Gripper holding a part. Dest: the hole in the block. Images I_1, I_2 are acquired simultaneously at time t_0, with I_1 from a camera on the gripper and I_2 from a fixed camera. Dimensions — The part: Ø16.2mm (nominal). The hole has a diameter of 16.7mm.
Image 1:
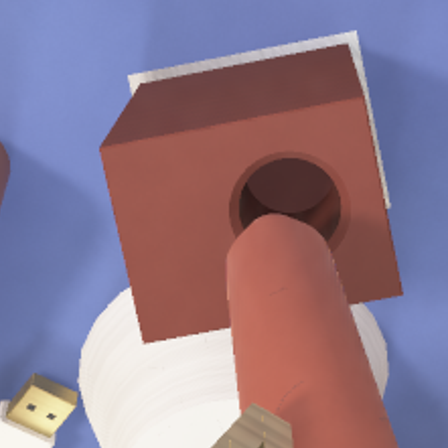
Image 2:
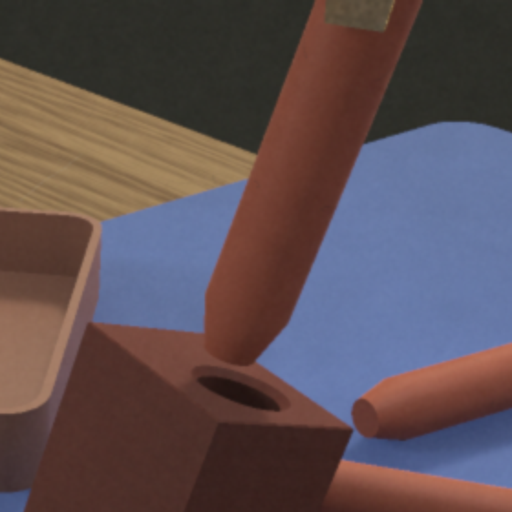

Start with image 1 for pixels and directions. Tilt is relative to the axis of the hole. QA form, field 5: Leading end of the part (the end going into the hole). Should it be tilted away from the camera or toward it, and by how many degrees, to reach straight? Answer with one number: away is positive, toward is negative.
3°
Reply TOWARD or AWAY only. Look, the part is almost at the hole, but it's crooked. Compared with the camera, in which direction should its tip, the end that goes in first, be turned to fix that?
AWAY
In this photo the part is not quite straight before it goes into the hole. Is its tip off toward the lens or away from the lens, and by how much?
Toward the lens, 3°
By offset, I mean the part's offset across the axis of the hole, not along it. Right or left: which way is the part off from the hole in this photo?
It's off to the left.
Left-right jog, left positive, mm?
-2.5 mm
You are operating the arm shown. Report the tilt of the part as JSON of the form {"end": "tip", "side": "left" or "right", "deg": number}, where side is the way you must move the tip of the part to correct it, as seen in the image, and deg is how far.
{"end": "tip", "side": "right", "deg": 6}
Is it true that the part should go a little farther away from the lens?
No
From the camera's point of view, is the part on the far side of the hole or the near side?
The far side
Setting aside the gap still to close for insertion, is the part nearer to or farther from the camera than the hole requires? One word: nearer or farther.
farther
